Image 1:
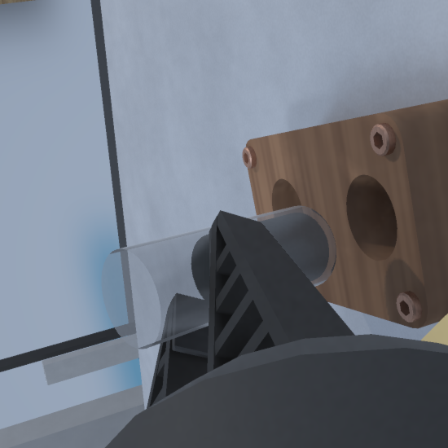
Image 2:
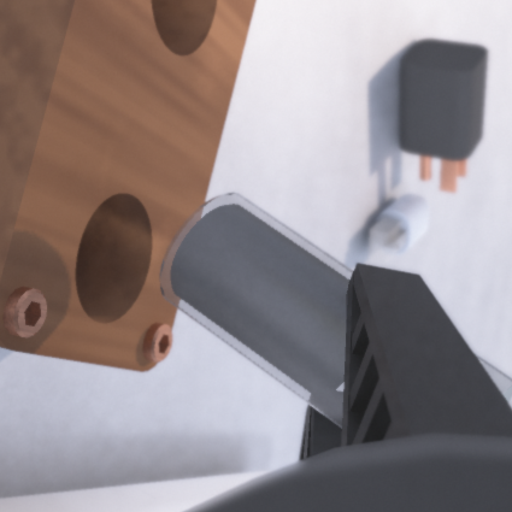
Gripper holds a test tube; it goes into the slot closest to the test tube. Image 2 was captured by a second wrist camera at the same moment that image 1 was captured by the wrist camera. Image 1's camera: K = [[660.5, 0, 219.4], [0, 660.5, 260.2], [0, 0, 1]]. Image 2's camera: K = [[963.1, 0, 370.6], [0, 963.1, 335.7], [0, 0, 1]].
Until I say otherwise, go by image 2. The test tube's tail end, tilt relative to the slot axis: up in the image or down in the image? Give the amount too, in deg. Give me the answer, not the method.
Down, 21 degrees

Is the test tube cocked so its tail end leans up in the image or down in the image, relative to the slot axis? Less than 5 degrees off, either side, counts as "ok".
Down

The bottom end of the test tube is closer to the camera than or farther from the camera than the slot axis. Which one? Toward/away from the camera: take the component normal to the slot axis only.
Closer

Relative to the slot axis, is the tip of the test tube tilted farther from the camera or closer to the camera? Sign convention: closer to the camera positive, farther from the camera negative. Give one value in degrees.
1

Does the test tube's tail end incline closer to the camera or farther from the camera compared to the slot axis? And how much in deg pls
Farther, 1 degree
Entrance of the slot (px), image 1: (370, 218)
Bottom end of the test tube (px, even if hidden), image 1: (306, 245)
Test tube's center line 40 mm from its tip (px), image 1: (169, 287)
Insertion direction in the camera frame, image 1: [0.92, -0.24, 0.31]
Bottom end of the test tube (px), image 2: (200, 245)
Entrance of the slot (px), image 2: (116, 258)
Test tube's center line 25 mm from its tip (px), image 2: (334, 339)
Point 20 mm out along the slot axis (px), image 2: (231, 284)
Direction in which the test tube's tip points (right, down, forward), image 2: [-0.80, -0.55, 0.24]
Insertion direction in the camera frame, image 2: [-0.93, -0.21, 0.29]
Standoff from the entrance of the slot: 15.1 mm
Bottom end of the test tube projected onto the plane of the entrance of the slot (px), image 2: (112, 226)
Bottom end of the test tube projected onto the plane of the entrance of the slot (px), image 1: (362, 230)
